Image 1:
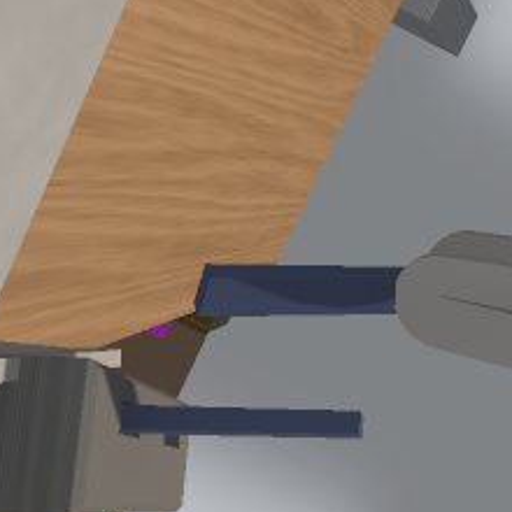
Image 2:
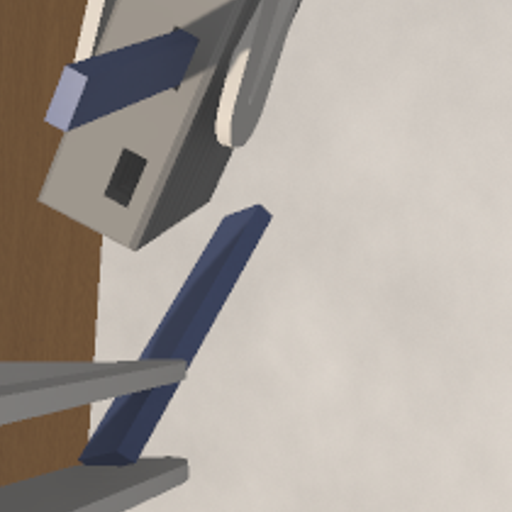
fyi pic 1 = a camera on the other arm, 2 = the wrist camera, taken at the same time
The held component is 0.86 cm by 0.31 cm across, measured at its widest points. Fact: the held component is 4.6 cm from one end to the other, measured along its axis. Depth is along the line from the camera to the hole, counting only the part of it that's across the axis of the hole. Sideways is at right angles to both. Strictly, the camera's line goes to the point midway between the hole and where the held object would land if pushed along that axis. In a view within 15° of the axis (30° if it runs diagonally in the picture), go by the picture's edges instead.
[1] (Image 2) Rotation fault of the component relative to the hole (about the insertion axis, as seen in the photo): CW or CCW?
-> CW
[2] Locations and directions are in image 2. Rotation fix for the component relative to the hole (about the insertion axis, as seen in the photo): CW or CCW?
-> CCW
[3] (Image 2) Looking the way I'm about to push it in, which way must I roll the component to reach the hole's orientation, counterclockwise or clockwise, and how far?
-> Counterclockwise, 32°.
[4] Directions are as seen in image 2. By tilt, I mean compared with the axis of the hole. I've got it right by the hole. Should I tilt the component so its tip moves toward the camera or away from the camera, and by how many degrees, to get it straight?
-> Tip away from the camera, 21°
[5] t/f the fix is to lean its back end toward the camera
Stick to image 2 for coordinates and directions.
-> true
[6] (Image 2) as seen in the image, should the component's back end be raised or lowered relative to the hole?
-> it should be raised.
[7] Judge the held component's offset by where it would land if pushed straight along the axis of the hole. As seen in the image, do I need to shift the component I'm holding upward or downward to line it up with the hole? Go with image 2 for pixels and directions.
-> upward
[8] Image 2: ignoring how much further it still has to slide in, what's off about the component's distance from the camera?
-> it's too close
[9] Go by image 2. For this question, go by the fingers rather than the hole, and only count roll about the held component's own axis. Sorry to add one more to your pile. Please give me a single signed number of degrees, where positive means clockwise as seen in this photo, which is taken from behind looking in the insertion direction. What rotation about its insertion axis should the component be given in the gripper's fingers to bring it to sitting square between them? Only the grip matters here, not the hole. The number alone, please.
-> 17
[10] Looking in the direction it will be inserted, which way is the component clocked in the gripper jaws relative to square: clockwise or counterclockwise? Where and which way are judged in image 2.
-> Counterclockwise
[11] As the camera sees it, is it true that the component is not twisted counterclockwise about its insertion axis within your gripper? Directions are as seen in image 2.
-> No
